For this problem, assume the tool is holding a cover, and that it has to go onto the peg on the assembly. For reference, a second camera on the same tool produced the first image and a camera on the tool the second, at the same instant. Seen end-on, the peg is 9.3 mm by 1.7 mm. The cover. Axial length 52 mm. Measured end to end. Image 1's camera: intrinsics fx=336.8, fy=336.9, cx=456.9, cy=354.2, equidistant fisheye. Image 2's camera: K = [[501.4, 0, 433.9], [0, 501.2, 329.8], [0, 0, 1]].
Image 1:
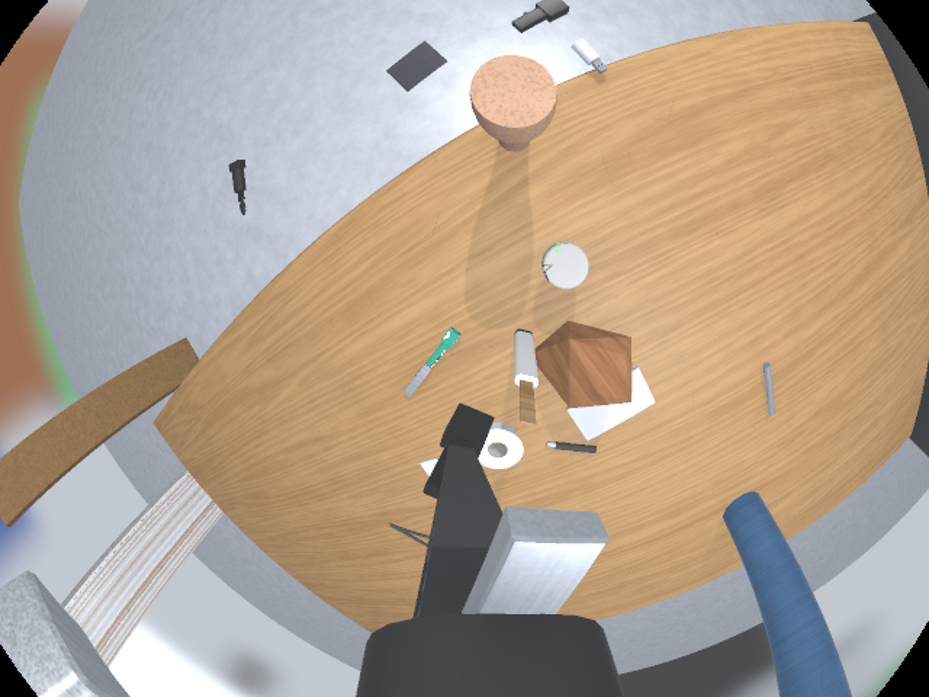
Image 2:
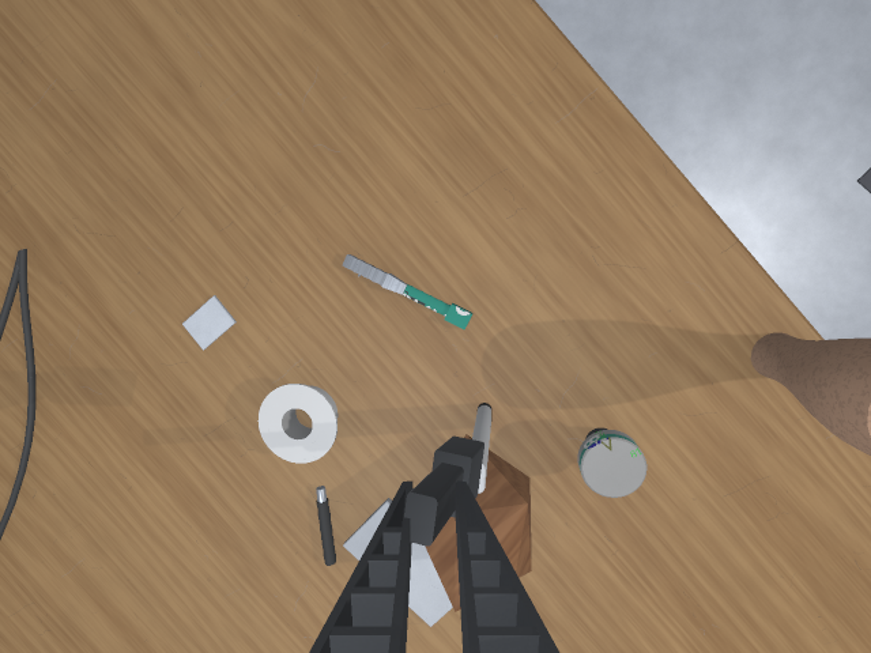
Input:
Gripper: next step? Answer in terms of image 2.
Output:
Swing the cover's rear end 9 degrees to the right and 7 degrees away from the viewer, pivoting on its leading end. Twist it 5 degrees anticlockwise, as seen from its rear end. Shift the cover 5.1 mm to the right and 28.5 mm away from the viewer. Then push it straight on.
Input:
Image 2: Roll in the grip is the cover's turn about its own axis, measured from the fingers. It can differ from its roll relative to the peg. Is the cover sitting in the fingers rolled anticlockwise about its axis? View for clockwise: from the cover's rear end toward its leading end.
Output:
No
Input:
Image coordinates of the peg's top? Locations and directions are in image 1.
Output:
(527, 424)
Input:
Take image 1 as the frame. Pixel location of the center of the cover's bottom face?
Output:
(474, 417)
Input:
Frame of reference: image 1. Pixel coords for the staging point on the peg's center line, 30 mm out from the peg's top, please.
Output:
(528, 460)
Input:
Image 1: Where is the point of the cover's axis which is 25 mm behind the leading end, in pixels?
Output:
(458, 450)
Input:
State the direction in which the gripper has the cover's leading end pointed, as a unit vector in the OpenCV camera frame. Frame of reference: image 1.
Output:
[0.32, -0.48, 0.82]
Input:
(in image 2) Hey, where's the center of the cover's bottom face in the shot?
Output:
(464, 465)
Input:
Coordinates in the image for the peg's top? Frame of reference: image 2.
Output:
(467, 536)
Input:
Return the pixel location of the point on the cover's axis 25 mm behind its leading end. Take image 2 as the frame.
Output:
(446, 487)
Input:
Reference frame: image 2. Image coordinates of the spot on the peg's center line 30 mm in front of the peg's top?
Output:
(460, 588)
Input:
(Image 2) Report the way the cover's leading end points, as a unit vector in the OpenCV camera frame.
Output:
[0.28, 0.00, 0.96]
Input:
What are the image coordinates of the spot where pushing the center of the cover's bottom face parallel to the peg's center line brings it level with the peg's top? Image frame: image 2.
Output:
(465, 461)
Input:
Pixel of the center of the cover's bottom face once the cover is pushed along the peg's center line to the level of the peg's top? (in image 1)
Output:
(474, 413)
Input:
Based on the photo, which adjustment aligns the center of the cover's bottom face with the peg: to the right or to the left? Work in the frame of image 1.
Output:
Right
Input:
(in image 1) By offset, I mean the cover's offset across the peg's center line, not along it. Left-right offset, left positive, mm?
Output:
28.7 mm
